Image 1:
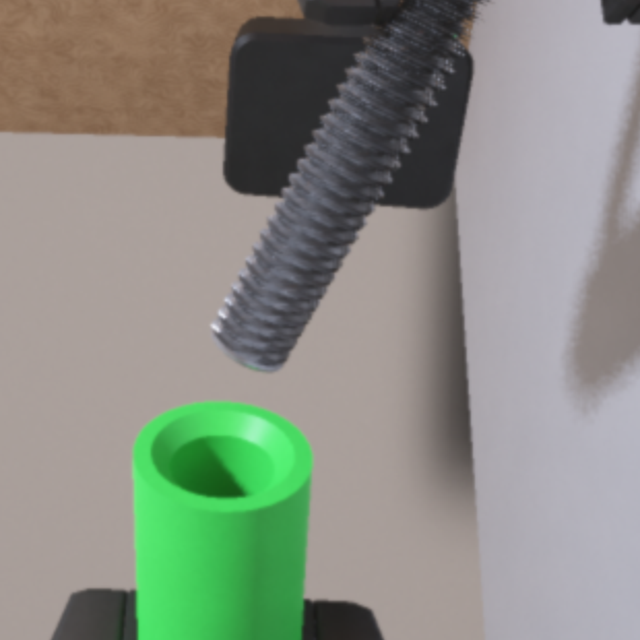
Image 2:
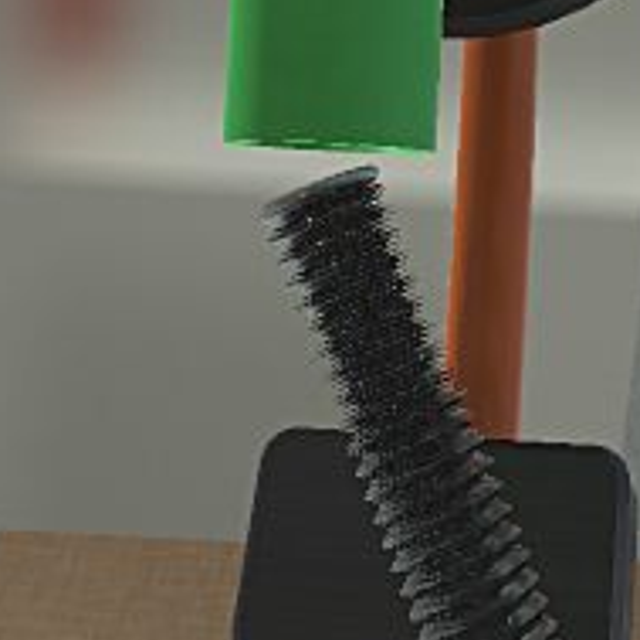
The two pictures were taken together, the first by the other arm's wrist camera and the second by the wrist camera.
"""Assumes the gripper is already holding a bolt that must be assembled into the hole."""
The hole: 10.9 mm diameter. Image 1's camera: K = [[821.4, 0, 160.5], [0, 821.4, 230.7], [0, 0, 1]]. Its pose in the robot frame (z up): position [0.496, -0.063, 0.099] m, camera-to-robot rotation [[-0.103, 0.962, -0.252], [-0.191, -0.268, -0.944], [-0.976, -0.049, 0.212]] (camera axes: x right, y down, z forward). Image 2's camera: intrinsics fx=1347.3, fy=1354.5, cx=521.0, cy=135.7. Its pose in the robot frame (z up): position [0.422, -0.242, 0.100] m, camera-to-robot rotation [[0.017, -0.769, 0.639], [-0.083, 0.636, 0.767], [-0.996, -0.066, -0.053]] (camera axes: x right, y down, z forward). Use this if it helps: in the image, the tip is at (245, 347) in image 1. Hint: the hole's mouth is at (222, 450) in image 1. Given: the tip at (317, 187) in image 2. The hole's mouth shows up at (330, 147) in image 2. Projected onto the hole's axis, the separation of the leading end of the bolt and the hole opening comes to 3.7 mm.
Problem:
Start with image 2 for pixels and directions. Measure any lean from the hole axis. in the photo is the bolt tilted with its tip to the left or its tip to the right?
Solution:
left
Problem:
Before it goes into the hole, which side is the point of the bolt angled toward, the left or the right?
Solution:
It's angled toward the left.
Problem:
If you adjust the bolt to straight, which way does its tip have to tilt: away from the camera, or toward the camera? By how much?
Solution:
Toward the camera, 5 degrees
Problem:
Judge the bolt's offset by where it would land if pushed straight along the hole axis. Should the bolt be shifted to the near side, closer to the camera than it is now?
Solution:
No
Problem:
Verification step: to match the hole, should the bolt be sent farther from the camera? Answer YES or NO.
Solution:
YES
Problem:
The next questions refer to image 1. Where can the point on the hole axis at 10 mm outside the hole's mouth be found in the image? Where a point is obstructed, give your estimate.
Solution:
(223, 366)
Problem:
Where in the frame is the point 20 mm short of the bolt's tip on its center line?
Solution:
(325, 203)
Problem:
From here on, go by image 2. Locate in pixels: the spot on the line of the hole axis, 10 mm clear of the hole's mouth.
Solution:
(324, 263)
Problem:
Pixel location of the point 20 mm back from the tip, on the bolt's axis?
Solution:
(413, 438)
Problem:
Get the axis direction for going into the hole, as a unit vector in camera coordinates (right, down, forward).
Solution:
[0.04, -1.00, 0.06]
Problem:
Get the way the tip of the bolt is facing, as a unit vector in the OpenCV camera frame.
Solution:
[-0.37, -0.93, 0.08]
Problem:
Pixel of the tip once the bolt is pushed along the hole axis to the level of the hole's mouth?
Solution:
(319, 138)
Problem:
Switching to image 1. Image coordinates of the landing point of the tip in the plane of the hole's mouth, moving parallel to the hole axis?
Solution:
(245, 374)
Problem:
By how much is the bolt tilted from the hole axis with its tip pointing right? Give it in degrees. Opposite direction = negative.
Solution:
-24
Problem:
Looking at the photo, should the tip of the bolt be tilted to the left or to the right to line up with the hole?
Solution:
To the right.
